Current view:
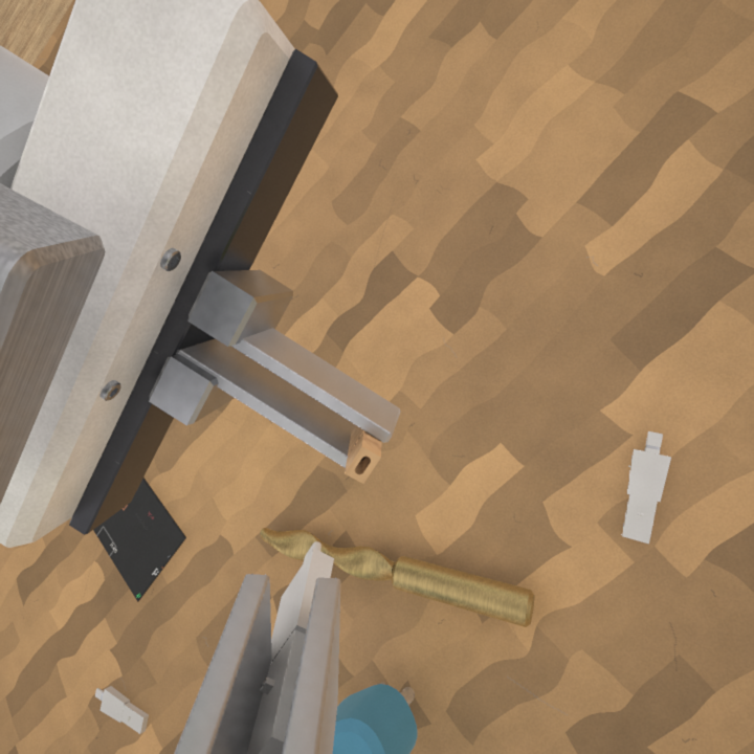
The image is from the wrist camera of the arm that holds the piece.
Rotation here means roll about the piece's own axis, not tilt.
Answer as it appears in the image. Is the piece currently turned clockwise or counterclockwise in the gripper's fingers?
clockwise
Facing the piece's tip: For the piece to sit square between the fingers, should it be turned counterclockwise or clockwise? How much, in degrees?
29° clockwise
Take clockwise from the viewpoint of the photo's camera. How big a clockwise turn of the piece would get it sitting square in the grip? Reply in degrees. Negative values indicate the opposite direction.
-29
